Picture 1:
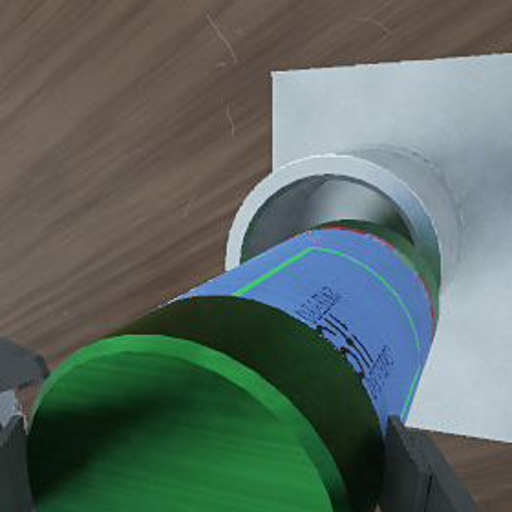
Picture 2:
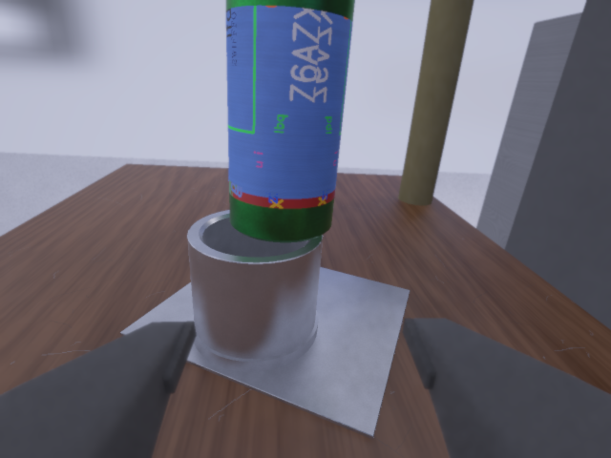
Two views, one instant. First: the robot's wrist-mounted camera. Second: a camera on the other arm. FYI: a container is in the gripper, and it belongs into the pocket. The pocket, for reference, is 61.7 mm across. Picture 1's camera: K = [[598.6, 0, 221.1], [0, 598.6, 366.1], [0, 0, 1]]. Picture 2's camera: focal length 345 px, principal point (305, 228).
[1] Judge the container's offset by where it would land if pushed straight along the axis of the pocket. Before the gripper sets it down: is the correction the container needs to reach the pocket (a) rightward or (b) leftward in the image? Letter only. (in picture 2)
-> b
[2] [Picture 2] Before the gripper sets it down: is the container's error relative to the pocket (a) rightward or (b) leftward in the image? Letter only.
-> a
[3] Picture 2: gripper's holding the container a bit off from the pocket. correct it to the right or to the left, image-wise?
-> to the left
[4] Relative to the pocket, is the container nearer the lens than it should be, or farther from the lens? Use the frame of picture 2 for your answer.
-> Farther
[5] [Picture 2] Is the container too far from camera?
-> Yes
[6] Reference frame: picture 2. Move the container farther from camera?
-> No
